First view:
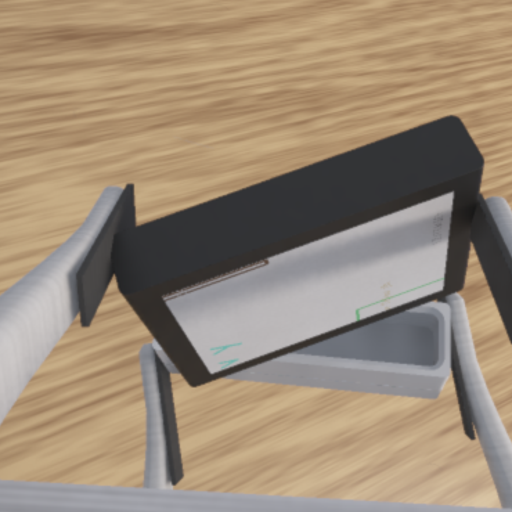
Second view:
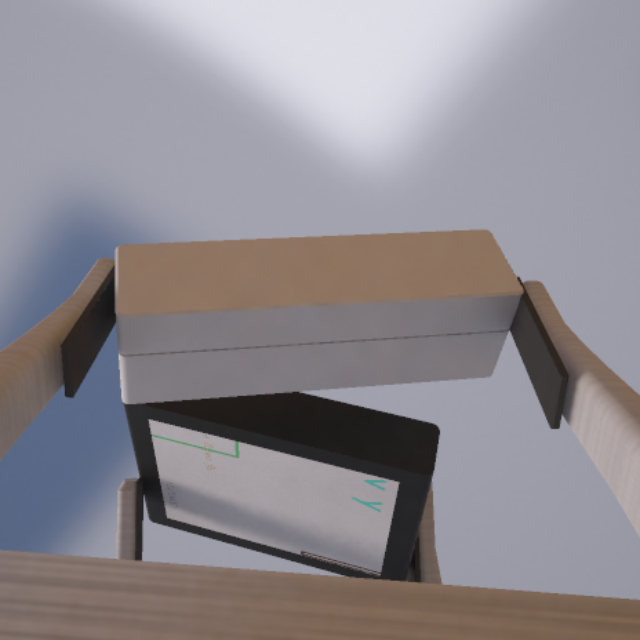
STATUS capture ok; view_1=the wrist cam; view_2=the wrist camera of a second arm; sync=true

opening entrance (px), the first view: (300, 326)
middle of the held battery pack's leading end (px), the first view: (319, 314)
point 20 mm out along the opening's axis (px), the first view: (298, 300)
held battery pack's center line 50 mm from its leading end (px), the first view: (297, 214)
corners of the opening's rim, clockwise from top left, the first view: (172, 289), (439, 312), (439, 365), (163, 339)
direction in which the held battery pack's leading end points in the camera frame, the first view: [0.16, 0.54, 0.83]
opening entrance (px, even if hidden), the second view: (306, 353)
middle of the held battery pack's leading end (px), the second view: (277, 411)
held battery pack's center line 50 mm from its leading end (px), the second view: (277, 523)
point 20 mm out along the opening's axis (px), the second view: (297, 414)
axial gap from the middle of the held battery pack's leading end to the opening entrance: 16.2 mm
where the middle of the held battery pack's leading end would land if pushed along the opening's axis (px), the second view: (284, 362)
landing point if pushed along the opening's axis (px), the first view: (320, 335)
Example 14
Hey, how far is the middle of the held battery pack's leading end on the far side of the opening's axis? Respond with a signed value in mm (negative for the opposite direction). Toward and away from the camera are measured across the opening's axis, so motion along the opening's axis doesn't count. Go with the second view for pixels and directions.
-3.2
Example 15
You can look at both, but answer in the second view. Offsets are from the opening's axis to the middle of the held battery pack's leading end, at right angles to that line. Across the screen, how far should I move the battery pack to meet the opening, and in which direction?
4.4 mm to the right
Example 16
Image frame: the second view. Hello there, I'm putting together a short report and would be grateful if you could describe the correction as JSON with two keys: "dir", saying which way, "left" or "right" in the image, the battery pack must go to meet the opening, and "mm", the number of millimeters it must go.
{"dir": "right", "mm": 4.4}
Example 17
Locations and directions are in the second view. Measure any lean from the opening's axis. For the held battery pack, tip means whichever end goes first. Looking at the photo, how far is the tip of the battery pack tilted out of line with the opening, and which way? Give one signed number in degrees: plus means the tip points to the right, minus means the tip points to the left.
-4°
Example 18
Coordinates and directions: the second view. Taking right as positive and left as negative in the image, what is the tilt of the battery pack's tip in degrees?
-4°
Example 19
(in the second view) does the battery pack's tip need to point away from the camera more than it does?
yes
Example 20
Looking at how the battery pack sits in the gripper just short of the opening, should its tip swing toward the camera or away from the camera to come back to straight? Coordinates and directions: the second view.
Its tip should swing 4° away from the camera.
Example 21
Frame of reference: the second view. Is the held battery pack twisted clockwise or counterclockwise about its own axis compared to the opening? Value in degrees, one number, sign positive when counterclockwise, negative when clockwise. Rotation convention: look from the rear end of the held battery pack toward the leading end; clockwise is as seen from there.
25
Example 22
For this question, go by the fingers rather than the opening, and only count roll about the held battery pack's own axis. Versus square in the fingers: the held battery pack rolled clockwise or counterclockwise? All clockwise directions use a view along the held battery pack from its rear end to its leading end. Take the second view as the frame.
counterclockwise
